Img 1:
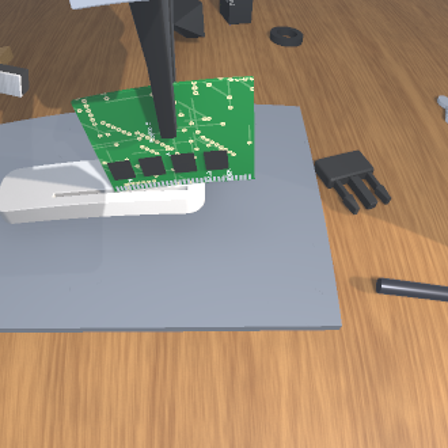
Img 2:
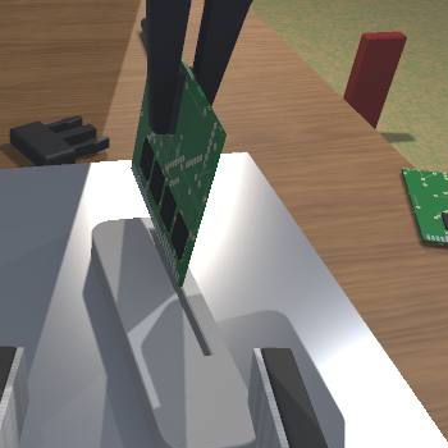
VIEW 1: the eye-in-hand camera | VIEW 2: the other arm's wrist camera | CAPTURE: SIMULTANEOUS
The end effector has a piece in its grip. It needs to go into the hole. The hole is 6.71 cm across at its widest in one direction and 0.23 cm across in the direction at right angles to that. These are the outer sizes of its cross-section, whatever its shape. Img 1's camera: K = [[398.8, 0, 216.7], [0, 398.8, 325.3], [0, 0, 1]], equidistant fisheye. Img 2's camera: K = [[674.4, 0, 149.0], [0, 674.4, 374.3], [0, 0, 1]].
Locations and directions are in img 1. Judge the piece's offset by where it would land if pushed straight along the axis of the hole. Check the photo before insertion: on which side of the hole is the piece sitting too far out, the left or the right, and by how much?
The right, 31.1 mm

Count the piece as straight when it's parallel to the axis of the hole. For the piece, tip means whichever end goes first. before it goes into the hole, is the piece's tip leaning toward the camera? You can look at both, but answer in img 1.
no

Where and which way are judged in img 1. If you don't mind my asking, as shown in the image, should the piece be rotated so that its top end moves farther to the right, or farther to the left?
Its top end should move 6.1° farther to the right.
